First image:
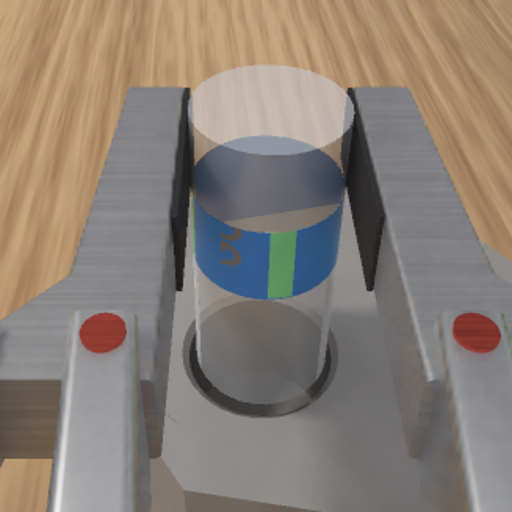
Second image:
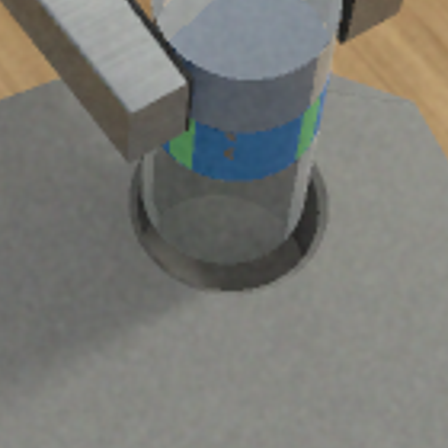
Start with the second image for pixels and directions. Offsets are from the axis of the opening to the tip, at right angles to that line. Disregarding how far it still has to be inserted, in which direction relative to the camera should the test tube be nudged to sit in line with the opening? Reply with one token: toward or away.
toward
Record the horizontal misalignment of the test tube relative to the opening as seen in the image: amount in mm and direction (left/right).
1.1 mm left
